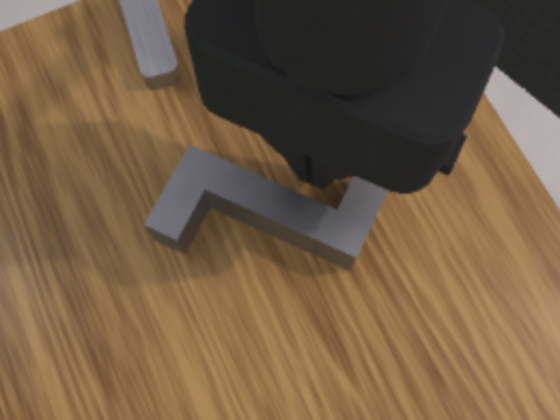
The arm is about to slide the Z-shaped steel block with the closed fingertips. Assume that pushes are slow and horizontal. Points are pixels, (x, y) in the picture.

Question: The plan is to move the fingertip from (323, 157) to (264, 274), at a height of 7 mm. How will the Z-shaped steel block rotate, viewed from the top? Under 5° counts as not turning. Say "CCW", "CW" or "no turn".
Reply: CW
